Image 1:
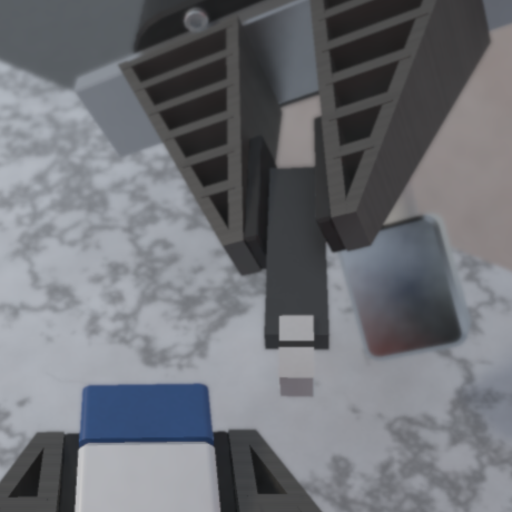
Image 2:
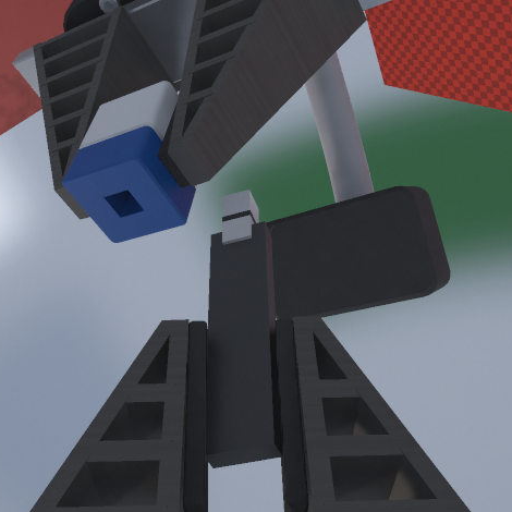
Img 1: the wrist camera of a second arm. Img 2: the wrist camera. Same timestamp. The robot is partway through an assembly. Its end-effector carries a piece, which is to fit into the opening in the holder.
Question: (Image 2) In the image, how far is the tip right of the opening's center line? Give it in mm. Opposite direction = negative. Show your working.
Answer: Tip at (240, 201), opening at (124, 204)
Gap along the axis ≈ 0.5 mm
Pushed straight in, it lands at (241, 199)
Its miss has a component of 110.6 px right
Scale that way ≈ 5.71 px/mm
Offset = 110.6 / 5.71 = 19.4 mm
Answer: 19.4
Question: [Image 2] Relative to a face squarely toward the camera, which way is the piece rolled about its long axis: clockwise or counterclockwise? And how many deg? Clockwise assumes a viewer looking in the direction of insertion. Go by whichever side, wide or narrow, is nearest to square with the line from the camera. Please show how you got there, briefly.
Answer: Across its tip, its midline runs from (227, 205) to (254, 198)
Square to the camera, that would run from (226, 202) to (254, 201)
So it's rolled about 19° counterclockwise
Answer: Counterclockwise, 19°
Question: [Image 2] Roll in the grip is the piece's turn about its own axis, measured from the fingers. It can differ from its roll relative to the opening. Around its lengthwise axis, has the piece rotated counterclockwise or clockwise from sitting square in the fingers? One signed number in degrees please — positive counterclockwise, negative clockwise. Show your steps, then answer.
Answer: Across its tip, its midline runs from (227, 205) to (254, 198)
Square in the fingers, that would run from (226, 202) to (254, 201)
So it's rolled about 18° counterclockwise
Answer: 18
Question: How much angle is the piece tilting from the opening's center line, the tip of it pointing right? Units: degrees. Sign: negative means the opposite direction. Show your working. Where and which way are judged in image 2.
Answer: Tip at (240, 201)
30 mm back along its center line: (242, 348)
If it were straight, that would be at (207, 348)
The difference has a component of 32.1 px right
At about 7.08 px/mm, that's 32.1 / 7.08 = 4.5 mm
Its rear end leans asin(4.5 / 30) = 9° that way, so its tip points left
Answer: -9
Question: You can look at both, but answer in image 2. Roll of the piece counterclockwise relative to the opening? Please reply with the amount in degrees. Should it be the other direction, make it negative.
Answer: -9
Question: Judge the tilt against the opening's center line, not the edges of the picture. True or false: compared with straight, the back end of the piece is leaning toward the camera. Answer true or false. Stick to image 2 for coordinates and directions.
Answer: true
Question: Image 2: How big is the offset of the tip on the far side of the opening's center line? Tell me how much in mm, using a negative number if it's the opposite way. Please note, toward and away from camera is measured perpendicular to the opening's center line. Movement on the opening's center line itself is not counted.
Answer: -9.8
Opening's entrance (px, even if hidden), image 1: (145, 419)
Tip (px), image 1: (296, 387)
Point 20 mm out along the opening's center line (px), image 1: (144, 317)
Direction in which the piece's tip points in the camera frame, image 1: [-0.15, 0.74, -0.65]
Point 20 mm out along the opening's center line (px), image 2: (90, 290)
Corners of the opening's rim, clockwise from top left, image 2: (103, 197), (127, 189), (144, 210), (120, 217)
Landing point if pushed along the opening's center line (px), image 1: (297, 390)
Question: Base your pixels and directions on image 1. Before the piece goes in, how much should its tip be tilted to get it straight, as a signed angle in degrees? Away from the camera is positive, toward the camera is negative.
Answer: -2°
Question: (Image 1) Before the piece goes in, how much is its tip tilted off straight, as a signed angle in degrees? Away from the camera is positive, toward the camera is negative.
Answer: +2°
